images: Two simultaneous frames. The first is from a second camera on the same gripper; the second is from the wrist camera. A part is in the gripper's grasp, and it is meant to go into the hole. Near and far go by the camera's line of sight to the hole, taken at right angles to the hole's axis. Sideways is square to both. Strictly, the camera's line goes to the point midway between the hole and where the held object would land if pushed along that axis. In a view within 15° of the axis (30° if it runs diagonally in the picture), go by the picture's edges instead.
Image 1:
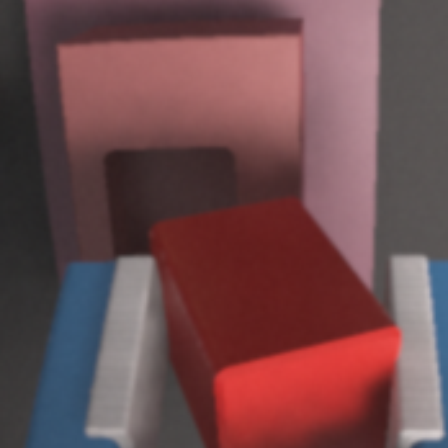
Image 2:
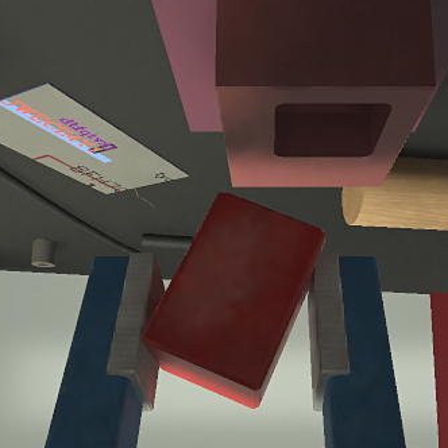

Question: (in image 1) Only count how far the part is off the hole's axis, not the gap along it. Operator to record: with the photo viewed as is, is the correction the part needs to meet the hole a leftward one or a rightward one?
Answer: Leftward

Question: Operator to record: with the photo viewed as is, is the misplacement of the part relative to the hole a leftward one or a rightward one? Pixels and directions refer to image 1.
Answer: Rightward

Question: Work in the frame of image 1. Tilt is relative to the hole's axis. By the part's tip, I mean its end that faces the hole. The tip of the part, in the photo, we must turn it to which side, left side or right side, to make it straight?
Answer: right

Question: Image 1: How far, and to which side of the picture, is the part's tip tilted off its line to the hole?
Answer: 25° to the left
